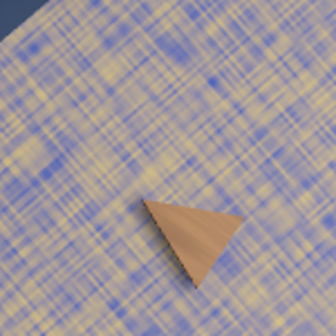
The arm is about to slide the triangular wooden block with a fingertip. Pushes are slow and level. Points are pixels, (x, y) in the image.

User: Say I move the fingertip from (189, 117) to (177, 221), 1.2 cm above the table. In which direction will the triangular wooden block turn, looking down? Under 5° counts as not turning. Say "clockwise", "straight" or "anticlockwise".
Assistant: anticlockwise
